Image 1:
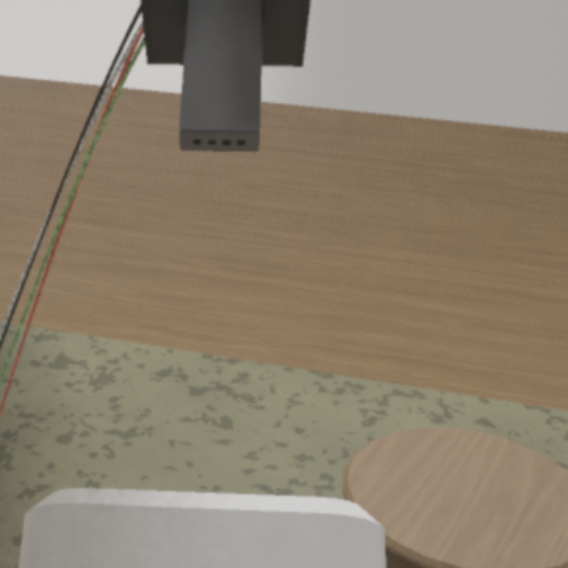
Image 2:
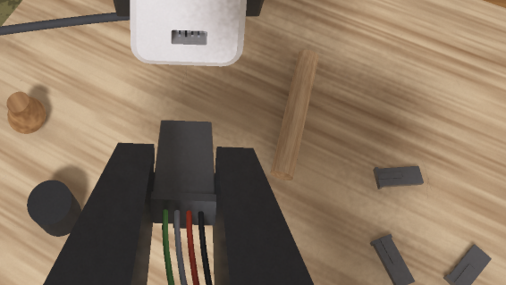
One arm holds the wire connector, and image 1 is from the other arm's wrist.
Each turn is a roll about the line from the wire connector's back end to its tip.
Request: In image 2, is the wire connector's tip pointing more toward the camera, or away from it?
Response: Away
